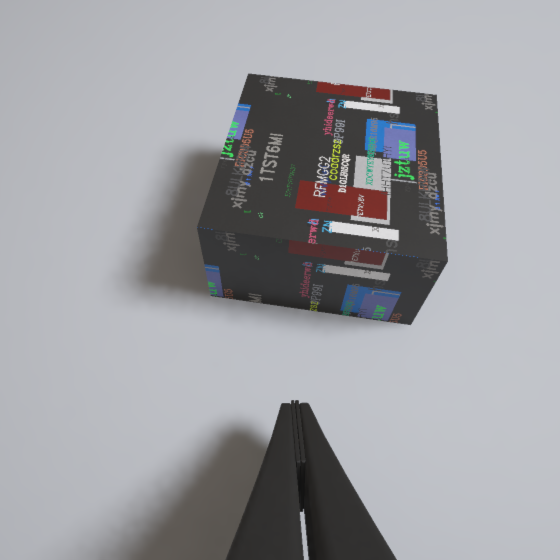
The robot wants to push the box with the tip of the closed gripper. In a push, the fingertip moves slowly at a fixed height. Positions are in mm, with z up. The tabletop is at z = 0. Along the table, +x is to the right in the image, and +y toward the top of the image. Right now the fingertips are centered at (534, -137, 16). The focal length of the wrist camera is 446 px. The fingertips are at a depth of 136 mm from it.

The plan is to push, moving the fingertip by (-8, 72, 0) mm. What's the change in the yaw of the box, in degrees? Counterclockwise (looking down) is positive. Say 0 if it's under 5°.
-16

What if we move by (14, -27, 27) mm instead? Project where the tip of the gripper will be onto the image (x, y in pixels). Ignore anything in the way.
(364, 509)

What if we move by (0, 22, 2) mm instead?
(293, 353)

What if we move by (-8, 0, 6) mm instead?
(269, 416)

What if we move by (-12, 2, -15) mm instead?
(254, 429)
